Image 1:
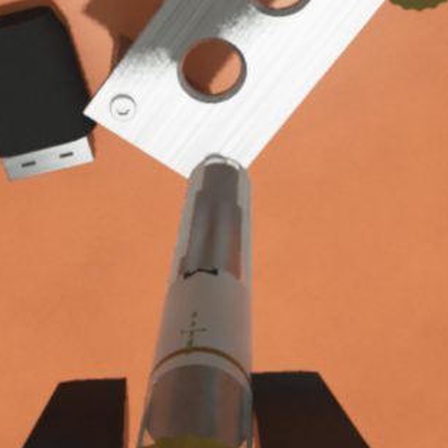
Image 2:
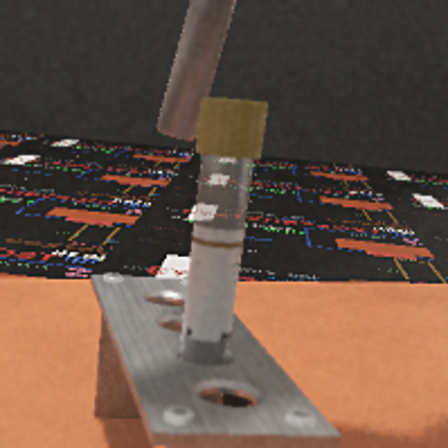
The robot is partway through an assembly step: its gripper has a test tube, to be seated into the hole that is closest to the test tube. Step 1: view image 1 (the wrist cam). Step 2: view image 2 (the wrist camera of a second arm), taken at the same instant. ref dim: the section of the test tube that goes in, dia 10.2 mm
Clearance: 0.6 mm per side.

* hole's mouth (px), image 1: [212, 71]
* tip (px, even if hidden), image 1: [219, 185]
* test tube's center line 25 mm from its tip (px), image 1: [214, 242]
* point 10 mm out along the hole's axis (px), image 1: [214, 91]
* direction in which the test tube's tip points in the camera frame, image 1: [0.07, -0.27, 0.96]
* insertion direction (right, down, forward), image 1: [-0.02, -0.43, 0.90]
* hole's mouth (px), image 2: [167, 298]
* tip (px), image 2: [175, 135]
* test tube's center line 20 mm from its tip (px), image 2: [198, 52]
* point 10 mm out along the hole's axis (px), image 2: [170, 260]
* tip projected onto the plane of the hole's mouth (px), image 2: [159, 294]
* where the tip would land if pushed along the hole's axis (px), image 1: [208, 87]

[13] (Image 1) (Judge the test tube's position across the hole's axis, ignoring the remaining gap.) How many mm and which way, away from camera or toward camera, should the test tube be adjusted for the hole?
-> 3.3 mm toward the camera.

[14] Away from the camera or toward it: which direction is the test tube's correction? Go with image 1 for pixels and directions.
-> Toward the camera.

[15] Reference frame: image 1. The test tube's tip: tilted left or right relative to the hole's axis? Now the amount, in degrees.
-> 3.6° right

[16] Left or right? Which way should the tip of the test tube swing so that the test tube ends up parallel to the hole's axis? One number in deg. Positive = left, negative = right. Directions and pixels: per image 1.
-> 3.6

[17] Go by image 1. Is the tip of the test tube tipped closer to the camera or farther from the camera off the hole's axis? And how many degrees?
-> 10.0° farther

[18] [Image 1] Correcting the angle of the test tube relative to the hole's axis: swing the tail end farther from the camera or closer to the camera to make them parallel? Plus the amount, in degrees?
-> 10.0° farther

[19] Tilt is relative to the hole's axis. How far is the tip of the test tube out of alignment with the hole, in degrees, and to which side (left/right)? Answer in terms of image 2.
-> 10.2 degrees, left

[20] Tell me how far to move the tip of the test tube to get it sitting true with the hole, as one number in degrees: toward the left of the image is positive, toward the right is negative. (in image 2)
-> -10.2°

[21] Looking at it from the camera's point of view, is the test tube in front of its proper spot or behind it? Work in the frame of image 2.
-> behind

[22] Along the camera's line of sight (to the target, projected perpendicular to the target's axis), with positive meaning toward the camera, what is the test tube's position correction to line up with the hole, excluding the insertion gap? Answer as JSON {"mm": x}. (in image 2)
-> {"mm": 2.8}
